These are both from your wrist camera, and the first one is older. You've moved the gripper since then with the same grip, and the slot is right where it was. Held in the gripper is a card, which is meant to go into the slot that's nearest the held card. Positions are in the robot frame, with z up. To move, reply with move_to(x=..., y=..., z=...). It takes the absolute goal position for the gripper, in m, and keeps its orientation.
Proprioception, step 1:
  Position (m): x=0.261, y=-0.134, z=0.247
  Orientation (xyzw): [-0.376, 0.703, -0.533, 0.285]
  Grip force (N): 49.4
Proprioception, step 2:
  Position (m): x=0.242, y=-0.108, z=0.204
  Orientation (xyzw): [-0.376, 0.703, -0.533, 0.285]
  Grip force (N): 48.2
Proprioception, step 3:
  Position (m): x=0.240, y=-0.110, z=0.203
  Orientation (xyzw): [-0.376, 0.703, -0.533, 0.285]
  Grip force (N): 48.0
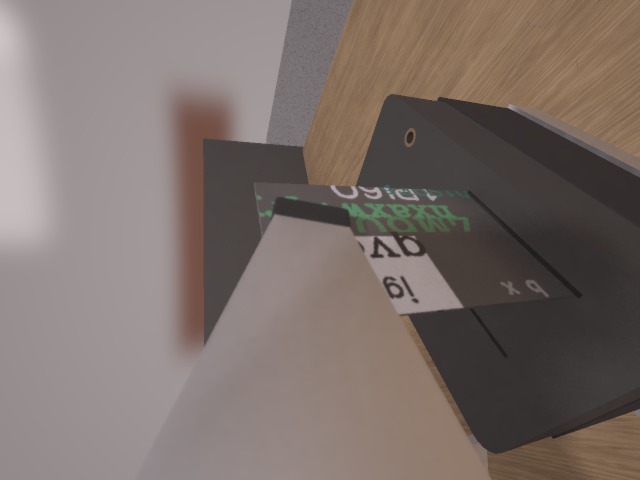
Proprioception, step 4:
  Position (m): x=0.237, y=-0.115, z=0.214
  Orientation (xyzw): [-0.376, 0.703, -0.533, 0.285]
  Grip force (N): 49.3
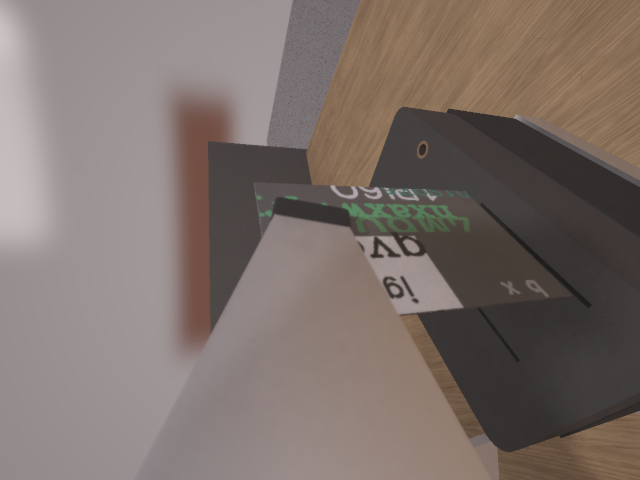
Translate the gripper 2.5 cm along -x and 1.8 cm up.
move_to(x=0.212, y=-0.115, z=0.232)

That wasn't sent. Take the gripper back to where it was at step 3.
move_to(x=0.240, y=-0.110, z=0.203)
